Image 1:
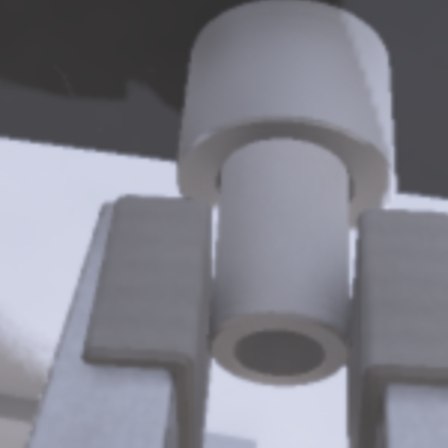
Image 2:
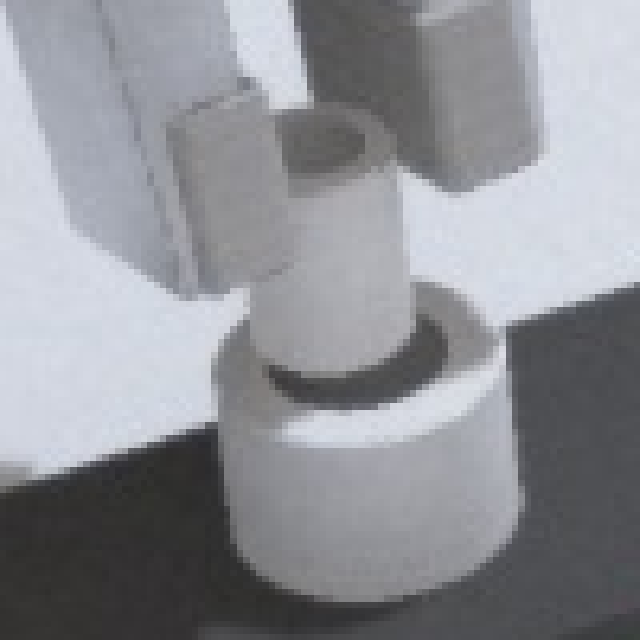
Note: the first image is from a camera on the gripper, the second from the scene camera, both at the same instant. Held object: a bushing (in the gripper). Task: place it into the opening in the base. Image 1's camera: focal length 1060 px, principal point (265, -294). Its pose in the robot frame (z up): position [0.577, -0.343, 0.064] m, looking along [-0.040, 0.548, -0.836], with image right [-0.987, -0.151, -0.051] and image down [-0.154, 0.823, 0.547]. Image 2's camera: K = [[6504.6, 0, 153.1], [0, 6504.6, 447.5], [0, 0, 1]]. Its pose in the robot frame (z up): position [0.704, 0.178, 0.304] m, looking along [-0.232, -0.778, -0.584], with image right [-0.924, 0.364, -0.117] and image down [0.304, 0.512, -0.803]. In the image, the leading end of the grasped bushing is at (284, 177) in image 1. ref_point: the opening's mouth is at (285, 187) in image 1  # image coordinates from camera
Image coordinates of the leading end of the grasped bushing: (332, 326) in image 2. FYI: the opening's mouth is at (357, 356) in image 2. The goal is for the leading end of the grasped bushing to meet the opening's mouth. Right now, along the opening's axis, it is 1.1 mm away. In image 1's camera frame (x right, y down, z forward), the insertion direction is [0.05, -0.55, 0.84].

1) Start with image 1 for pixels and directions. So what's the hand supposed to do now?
Shift the bushing 3.6 mm away from the camera. Then push it straight in.
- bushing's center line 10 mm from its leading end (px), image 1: (281, 269)
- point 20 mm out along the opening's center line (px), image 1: (277, 383)
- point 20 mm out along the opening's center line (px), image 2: (332, 155)
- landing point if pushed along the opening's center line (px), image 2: (333, 337)
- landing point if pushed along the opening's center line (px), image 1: (284, 167)

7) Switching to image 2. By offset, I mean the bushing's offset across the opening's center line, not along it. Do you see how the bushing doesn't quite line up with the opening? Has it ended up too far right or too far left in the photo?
It's ended up too far left.

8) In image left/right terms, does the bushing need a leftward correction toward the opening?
No
